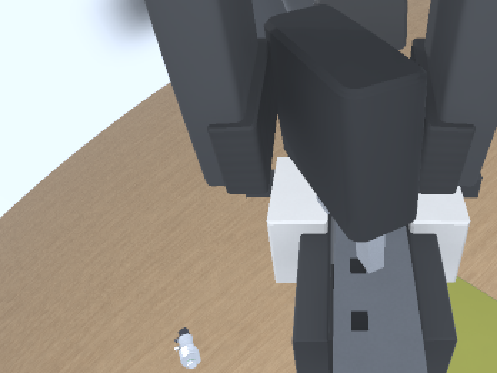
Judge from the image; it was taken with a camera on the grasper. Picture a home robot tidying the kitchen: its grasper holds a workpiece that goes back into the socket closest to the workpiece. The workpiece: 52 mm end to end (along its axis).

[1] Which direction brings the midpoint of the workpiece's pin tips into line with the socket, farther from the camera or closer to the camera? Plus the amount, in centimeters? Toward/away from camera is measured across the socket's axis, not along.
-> farther, 0.28 cm
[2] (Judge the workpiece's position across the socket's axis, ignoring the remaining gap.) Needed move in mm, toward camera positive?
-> -2.8 mm
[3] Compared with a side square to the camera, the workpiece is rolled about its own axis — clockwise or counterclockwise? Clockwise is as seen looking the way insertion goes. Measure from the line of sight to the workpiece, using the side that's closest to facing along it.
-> counterclockwise
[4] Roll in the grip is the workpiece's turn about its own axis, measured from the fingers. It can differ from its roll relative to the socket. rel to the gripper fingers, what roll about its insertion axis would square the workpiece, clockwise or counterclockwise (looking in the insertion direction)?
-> clockwise
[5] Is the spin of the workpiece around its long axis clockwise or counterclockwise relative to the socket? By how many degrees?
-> counterclockwise, 26.9 deg
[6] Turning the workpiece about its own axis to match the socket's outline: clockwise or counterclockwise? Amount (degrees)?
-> clockwise, 26.9 deg
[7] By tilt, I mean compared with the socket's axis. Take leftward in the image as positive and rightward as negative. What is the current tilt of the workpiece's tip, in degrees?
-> -2.8°
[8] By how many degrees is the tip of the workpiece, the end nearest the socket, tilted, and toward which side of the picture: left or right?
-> 2.8° to the right
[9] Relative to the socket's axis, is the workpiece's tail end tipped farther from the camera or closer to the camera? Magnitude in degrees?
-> closer, 8.9 deg
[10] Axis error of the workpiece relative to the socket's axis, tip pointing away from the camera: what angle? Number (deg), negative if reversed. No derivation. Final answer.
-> 8.9
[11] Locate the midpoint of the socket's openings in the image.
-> [358, 291]
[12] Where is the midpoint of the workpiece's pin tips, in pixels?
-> [348, 232]
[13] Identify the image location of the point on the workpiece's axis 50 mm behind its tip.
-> [336, 47]
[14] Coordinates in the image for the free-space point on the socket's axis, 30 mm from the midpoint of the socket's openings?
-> [361, 206]
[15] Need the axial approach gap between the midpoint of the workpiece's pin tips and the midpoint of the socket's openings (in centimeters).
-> 2.39 cm
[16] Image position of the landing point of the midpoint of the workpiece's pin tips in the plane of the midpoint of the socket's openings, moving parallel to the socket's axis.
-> [347, 298]
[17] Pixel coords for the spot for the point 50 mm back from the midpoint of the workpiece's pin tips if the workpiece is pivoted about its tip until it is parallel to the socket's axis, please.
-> [350, 33]
